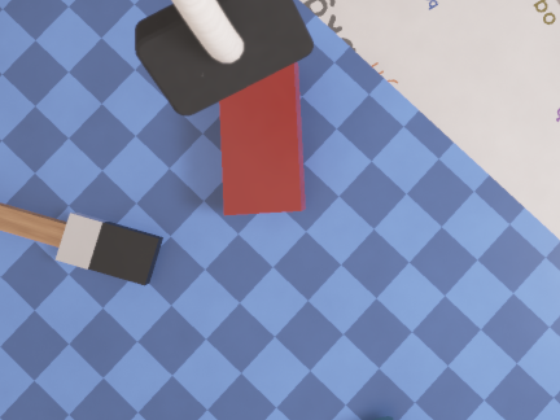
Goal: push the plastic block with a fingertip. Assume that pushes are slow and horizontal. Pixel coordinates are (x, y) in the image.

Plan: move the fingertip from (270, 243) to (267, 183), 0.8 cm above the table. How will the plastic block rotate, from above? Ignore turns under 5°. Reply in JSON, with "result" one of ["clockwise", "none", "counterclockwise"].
{"result": "none"}
